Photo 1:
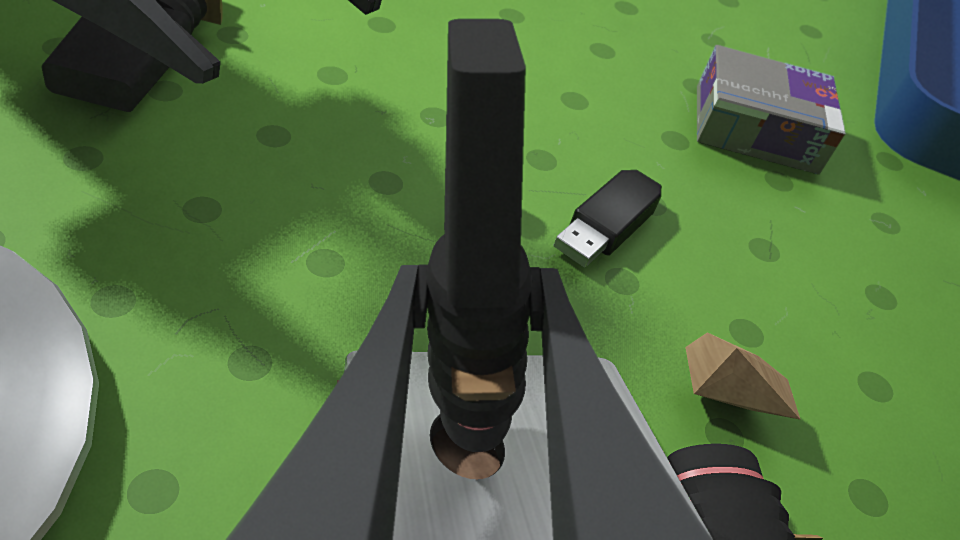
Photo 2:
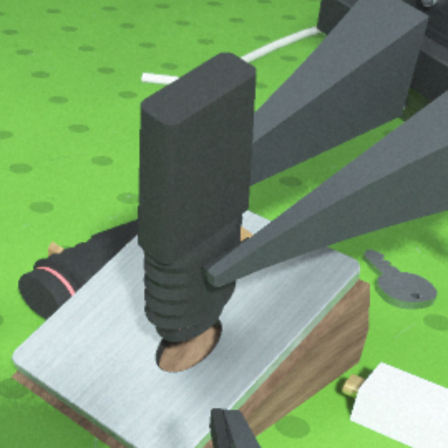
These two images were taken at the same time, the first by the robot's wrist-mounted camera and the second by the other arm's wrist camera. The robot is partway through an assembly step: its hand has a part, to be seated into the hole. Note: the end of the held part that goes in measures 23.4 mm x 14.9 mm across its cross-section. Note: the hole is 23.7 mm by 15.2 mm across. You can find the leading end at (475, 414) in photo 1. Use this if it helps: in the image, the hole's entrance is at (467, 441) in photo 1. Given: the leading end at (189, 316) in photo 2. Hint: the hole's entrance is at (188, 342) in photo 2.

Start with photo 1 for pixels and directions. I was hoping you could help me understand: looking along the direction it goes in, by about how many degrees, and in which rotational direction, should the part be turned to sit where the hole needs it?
6° counterclockwise
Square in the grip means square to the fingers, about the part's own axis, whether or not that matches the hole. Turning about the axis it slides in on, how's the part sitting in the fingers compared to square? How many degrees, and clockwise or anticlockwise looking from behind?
4 degrees anticlockwise
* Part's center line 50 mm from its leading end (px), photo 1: (480, 199)
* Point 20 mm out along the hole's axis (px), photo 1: (480, 362)
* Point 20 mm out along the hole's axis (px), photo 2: (178, 298)
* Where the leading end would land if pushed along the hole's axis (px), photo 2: (194, 336)
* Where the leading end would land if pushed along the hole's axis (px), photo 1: (470, 449)
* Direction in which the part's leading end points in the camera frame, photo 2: [0.07, 0.55, 0.84]
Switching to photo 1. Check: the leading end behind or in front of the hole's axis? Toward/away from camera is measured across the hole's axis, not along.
In front
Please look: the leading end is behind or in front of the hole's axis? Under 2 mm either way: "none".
In front
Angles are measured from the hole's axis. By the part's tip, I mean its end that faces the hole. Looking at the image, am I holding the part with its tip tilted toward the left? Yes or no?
No
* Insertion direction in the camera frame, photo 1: [-0.14, 0.90, 0.42]
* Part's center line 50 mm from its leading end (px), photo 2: (195, 186)
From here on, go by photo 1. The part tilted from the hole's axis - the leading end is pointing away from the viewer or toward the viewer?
Away
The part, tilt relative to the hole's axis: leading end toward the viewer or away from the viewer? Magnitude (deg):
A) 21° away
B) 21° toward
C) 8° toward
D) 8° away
D
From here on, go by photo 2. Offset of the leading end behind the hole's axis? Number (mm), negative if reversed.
2
